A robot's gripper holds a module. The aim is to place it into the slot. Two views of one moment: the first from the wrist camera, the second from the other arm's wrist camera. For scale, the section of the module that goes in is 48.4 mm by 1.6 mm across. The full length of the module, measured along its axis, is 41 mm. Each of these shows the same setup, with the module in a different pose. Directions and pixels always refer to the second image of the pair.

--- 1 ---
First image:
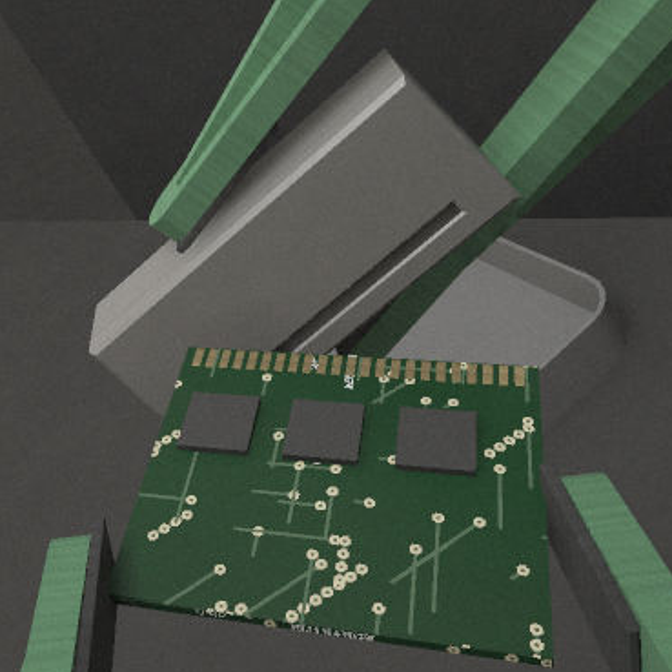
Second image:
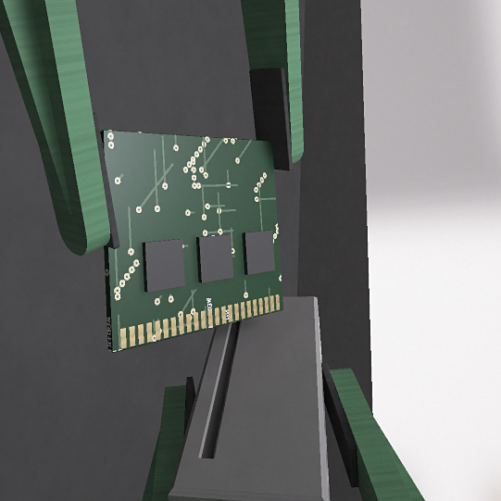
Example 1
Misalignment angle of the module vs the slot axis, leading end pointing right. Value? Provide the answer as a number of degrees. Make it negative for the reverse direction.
-4

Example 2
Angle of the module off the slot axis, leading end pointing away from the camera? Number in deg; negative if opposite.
-19

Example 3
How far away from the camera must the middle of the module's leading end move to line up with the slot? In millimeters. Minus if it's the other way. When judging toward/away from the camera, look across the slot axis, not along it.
-0.4

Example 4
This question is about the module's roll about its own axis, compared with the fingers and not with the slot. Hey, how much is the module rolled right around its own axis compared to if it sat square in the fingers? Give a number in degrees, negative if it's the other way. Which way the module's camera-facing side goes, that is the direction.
0

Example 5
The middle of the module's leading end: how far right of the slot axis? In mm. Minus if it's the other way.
-2.7

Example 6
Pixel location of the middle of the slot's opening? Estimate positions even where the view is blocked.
(225, 368)

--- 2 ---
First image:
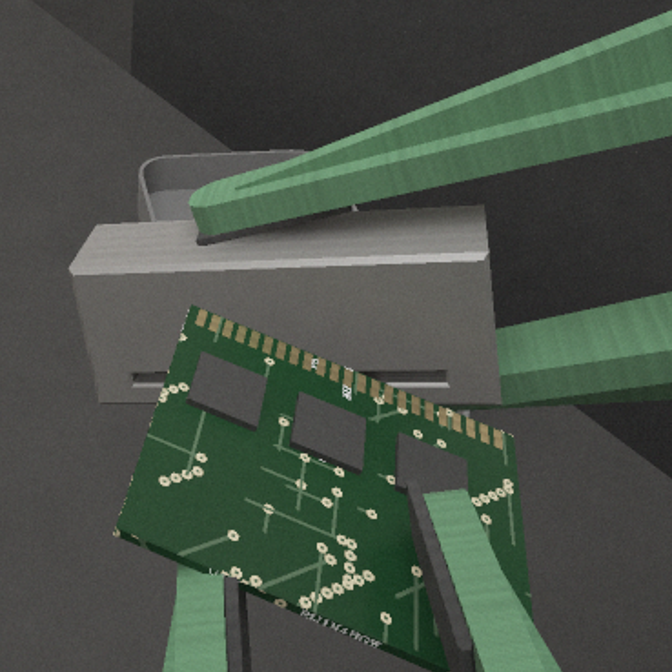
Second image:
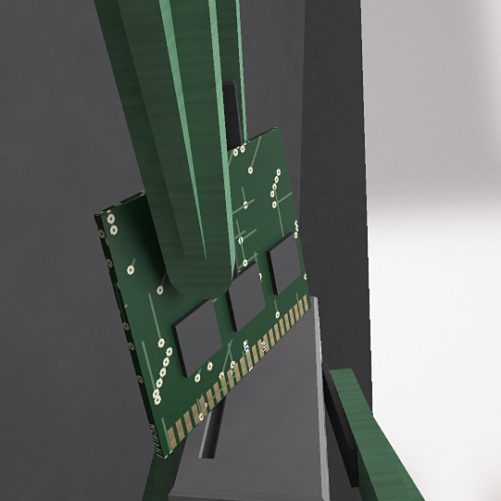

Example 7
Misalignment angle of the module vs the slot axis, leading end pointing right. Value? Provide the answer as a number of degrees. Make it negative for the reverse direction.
4

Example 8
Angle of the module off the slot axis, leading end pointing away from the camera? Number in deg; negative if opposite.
-1

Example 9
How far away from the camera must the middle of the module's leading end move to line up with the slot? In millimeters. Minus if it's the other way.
12.6

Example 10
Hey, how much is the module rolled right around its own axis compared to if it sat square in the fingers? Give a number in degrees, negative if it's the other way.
-28

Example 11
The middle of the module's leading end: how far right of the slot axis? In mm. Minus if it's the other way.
4.3

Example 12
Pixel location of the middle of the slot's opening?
(225, 368)

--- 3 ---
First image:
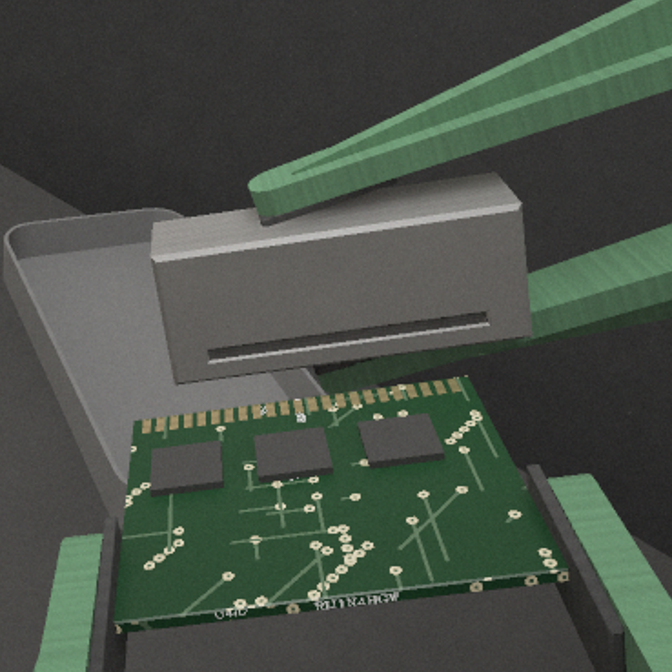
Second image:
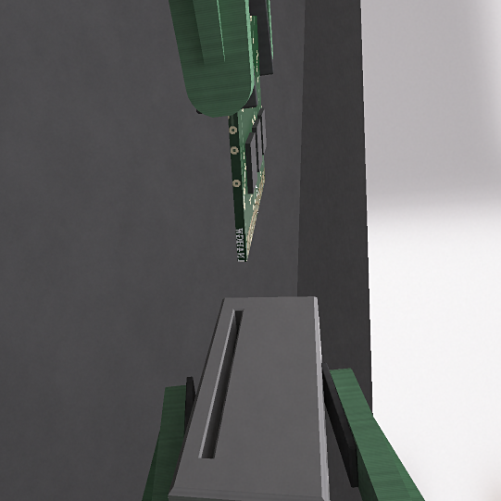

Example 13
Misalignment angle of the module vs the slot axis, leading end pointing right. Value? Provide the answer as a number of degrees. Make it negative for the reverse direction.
-3

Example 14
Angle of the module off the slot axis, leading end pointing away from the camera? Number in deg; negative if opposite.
1

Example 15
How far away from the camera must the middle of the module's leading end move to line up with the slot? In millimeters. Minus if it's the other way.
-9.0

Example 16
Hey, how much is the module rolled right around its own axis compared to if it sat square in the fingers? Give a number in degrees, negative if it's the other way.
0

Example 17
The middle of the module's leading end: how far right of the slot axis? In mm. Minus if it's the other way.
10.1

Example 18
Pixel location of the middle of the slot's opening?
(225, 368)
